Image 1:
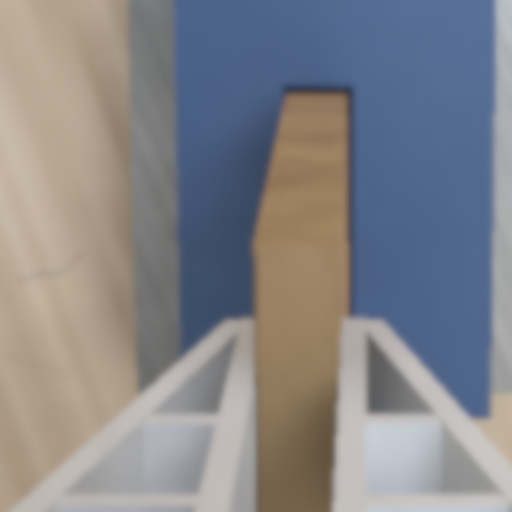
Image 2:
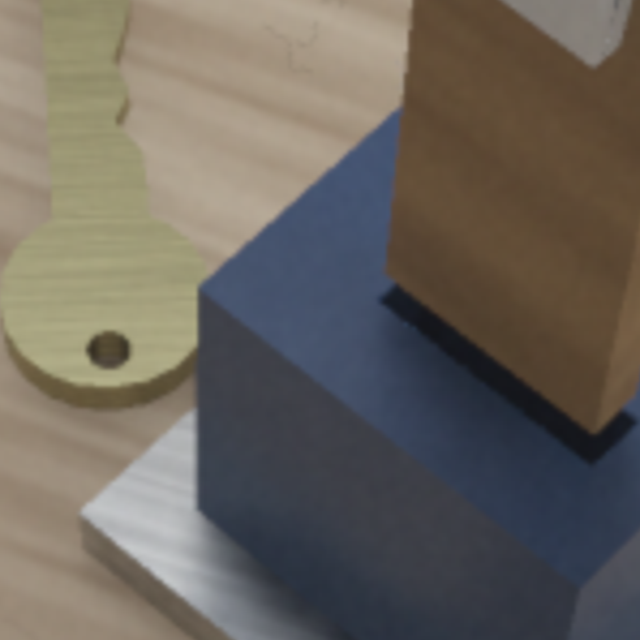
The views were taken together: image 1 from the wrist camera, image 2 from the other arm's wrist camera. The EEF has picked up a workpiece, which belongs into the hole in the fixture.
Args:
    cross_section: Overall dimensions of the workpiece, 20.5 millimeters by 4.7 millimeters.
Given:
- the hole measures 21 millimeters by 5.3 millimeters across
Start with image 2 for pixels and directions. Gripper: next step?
It's lined up and straight, so push it straight in.
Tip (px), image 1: (317, 222)
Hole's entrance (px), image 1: (318, 218)
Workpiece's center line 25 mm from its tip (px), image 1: (310, 296)
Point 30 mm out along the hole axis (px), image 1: (306, 309)
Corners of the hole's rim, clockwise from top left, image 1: (284, 87), (351, 87), (351, 345), (286, 345)
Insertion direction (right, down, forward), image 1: [0.01, -0.25, 0.97]
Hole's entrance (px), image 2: (507, 359)
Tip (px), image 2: (509, 335)
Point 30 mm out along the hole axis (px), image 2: (551, 98)
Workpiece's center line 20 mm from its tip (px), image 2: (537, 163)
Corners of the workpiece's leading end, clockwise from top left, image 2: (384, 275), (426, 237), (635, 396), (593, 436)
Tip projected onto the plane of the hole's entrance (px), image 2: (505, 357)
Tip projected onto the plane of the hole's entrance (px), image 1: (318, 215)
